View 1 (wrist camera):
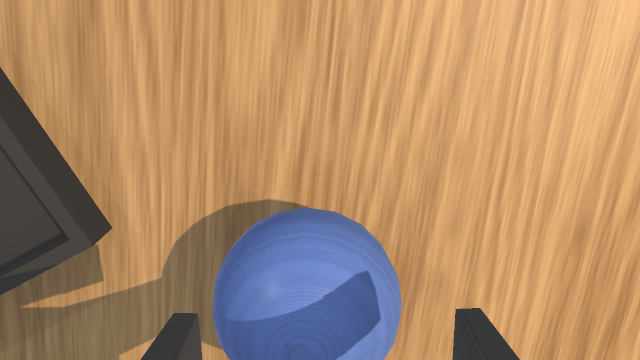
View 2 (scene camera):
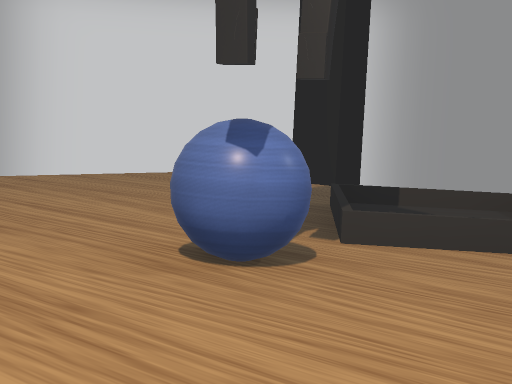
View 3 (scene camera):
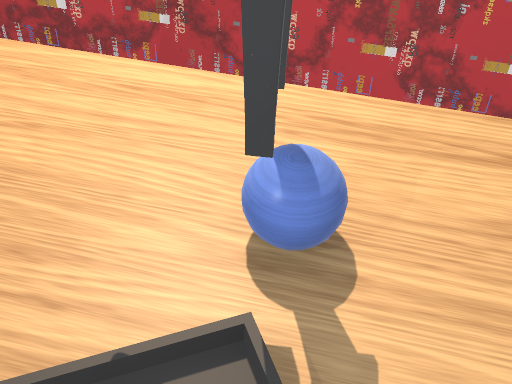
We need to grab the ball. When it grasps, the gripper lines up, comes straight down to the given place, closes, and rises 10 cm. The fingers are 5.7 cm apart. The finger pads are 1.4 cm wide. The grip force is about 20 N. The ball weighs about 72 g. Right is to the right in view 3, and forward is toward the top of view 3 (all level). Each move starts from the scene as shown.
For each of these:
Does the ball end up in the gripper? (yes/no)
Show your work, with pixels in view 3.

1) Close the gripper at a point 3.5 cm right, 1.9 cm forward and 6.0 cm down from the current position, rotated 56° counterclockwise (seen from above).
Open fingertips: [283, 159] and [356, 200]
Their height above the table: 2.1 cm
Way in: clear.
The fingers overlap it by 2.7 cm from their tips.
They only catch its edge, so the first finger pushes it aside.
Answer: no

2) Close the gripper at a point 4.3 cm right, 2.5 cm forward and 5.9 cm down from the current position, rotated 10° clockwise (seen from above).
Open fingertips: [320, 202] and [339, 146]
Their height above the table: 2.1 cm
Way in: a finger hits the ball at [313, 154].
Answer: no
